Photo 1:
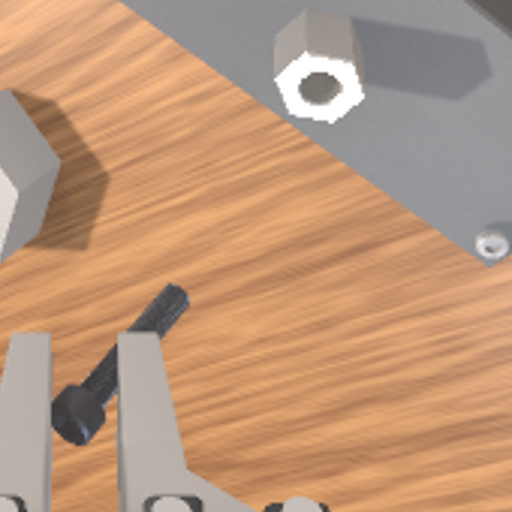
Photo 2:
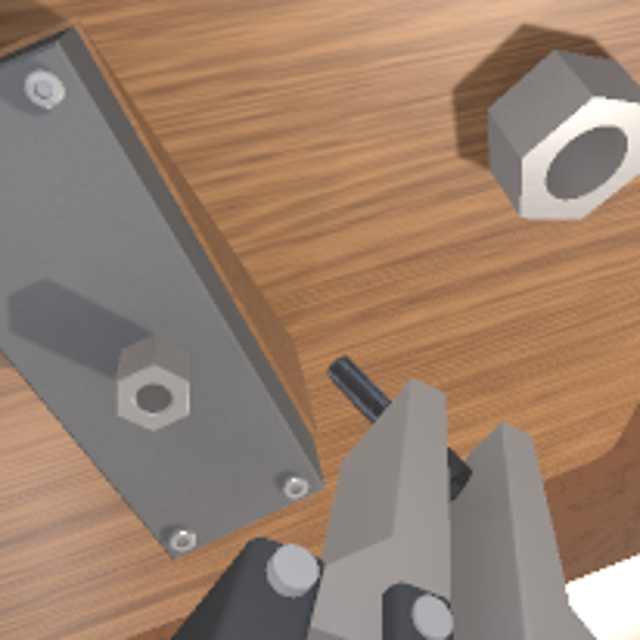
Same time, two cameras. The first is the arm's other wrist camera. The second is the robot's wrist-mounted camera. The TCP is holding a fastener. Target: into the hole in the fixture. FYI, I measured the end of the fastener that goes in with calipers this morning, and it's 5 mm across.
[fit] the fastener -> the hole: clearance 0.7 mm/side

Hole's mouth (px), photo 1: [320, 89]
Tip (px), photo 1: [178, 295]
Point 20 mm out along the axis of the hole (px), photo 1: [324, 174]
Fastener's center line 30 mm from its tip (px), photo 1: [66, 426]
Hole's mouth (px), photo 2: [153, 399]
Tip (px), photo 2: [338, 367]
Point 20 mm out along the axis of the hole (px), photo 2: [148, 464]
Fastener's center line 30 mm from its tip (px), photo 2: [453, 487]
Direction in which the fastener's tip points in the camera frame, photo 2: [-0.63, -0.58, 0.52]
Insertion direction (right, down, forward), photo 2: [-0.27, -0.47, 0.84]
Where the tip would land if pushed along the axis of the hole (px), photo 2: [321, 314]
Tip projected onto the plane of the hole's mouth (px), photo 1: [186, 208]
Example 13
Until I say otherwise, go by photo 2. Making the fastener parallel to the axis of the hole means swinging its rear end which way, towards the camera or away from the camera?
Towards
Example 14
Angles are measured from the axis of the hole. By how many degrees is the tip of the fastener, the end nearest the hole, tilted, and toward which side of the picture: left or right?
24° to the left
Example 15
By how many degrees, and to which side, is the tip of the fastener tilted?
24° to the left
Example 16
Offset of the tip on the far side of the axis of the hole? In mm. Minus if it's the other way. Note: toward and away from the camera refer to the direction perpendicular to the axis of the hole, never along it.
-14.5
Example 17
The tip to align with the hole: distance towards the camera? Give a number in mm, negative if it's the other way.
-14.5
